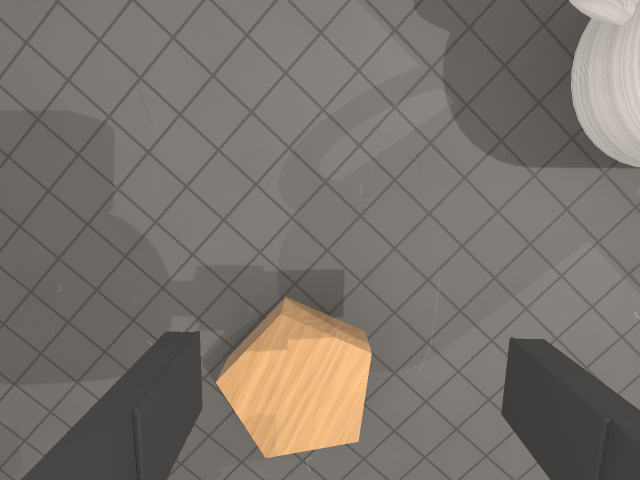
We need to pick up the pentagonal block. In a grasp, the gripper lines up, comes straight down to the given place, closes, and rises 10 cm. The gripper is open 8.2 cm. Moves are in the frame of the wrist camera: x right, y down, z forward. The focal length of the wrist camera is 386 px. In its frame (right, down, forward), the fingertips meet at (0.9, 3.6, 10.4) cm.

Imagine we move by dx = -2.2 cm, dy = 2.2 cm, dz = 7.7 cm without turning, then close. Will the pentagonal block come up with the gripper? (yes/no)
yes
